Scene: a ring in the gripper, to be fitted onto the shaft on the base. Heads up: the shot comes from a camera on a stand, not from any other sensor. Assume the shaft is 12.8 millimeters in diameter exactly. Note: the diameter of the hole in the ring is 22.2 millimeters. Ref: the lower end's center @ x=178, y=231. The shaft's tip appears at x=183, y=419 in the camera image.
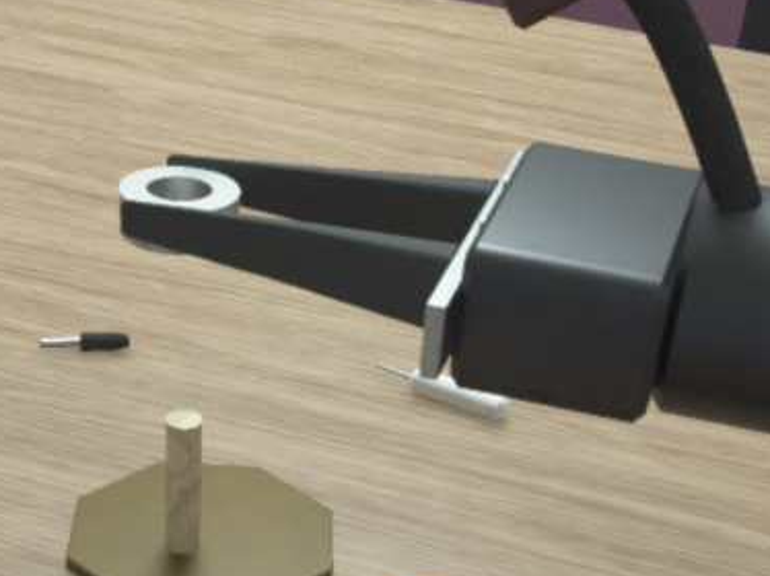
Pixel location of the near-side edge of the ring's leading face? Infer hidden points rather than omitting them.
x=178, y=255
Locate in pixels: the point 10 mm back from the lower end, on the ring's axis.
x=179, y=202
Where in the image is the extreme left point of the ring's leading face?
x=119, y=229
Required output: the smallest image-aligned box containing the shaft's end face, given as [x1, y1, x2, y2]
[165, 410, 201, 428]
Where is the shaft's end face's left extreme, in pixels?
x=165, y=418
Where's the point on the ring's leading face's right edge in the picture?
x=238, y=233
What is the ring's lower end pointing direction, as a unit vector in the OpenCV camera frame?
[-0.06, 0.79, 0.60]
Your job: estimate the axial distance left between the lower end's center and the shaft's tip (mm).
67.9 mm
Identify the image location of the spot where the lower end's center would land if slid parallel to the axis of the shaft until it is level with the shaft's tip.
x=177, y=411
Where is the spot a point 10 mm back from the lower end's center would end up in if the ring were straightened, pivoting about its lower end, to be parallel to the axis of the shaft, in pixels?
x=179, y=202
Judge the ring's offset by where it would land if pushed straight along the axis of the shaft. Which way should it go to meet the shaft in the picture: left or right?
Right
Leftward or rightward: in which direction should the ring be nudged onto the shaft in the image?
Rightward
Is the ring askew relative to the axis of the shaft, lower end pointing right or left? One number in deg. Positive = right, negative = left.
-0.5
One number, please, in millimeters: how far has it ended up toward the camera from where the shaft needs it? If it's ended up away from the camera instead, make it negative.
-5.1 mm
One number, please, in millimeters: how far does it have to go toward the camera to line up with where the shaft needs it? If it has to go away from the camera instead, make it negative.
+5.1 mm
